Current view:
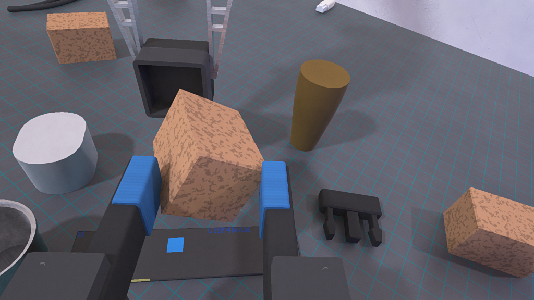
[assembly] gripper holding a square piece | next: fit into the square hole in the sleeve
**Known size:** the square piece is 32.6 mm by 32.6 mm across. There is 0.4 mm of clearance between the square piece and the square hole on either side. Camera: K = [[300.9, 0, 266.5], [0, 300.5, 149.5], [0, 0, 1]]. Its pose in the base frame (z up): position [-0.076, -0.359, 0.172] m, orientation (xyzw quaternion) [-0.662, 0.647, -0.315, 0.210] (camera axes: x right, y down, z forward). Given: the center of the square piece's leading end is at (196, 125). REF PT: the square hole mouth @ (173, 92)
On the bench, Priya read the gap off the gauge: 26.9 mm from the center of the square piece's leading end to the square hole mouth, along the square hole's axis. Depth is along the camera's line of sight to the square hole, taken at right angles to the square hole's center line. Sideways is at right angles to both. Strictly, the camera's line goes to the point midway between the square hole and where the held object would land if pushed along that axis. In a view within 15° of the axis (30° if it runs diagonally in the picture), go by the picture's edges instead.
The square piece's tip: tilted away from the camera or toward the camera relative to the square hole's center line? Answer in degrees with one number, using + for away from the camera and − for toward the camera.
11

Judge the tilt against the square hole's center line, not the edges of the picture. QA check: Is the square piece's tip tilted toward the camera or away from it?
The tip is tilted 11° away from the camera.

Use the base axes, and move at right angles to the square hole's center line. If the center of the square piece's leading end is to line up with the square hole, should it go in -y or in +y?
+y

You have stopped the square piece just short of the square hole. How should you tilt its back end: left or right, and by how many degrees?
Left, 16°

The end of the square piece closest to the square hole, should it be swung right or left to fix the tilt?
It should be swung right.

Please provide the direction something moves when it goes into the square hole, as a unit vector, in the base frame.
[1.00, -0.03, -0.03]

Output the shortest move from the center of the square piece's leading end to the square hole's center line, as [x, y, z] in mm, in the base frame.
[0.4, 16.6, -0.1]

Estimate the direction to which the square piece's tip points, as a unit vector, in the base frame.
[0.95, 0.29, -0.14]

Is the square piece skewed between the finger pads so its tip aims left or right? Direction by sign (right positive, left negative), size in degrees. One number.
-19

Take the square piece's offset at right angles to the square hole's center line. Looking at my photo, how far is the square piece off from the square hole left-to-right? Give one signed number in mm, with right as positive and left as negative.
+16.0 mm

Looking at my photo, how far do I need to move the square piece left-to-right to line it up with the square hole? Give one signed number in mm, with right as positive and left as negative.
-16.0 mm

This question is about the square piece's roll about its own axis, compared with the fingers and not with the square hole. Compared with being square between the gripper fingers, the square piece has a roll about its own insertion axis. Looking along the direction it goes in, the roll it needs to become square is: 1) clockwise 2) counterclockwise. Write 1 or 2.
2

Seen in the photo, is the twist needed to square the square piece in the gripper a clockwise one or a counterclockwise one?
It's a counterclockwise twist.

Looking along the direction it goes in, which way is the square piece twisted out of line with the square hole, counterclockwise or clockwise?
It's twisted 31° clockwise out of line.

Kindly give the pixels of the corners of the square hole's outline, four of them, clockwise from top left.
(137, 64), (200, 67), (205, 116), (150, 114)

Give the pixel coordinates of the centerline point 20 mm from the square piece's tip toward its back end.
(203, 149)

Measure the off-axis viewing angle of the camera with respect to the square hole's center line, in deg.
37

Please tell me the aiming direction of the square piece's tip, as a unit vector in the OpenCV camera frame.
[-0.34, -0.61, 0.71]

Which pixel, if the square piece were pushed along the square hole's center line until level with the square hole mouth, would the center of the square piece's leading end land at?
(203, 95)
